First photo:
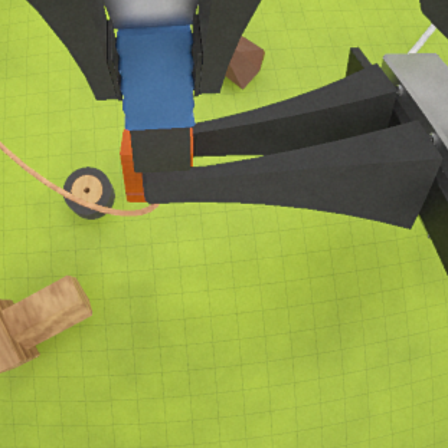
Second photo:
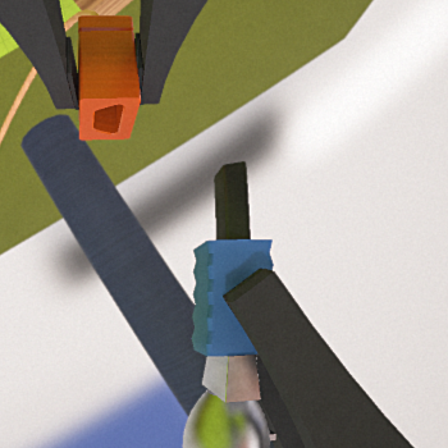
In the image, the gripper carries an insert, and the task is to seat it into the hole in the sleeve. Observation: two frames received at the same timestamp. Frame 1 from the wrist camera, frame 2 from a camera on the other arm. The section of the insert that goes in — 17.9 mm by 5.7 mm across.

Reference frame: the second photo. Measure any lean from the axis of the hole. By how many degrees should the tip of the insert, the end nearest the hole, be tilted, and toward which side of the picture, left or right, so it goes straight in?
5° to the left
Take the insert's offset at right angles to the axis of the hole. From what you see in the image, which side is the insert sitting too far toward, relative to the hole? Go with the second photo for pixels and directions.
The right
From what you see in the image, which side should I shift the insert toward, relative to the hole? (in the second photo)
The left
